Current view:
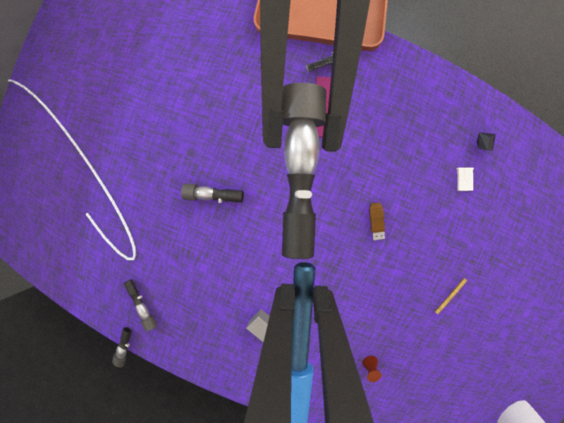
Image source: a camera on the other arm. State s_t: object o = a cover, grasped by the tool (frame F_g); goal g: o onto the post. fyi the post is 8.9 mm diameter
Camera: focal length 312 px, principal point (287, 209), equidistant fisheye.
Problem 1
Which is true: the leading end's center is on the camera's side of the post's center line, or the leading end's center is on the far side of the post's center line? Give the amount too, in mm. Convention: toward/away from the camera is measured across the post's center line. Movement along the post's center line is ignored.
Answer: far side, 7.6 mm
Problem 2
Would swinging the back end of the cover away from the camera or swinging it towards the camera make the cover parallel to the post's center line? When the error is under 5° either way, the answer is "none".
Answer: towards
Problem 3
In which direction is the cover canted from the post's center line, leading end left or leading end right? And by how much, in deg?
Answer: right, 1°
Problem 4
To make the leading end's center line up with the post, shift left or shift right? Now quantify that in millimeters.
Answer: right, 3.2 mm
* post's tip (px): (304, 264)
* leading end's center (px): (297, 255)
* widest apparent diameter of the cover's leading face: 32 px
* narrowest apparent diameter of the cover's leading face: 6 px
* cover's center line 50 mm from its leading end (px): (302, 140)
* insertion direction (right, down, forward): [-0.04, 0.99, 0.17]
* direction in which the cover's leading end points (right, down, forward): [-0.03, 1.00, 0.05]
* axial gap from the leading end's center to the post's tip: 1.3 mm
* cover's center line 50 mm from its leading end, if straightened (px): (303, 138)
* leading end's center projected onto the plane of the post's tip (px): (297, 258)
